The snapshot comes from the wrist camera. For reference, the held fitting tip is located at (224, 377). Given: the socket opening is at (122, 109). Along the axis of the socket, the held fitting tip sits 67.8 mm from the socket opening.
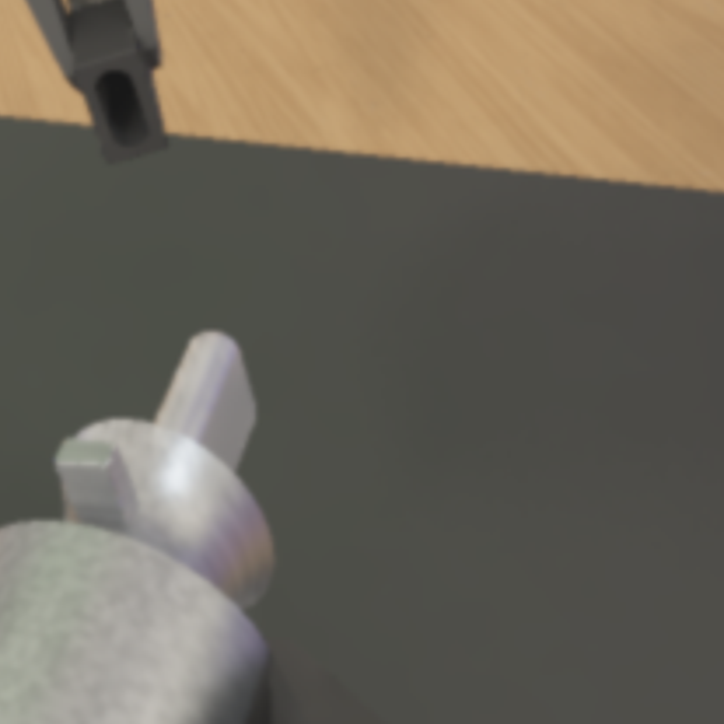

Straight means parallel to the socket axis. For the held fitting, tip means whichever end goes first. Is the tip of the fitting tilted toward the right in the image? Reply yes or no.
yes
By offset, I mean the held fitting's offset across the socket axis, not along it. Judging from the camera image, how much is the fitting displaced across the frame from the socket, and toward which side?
6.8 mm toward the right
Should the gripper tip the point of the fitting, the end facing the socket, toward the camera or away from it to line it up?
Away from it
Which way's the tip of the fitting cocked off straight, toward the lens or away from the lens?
Toward
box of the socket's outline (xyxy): [94, 69, 148, 147]
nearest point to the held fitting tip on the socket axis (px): (165, 387)
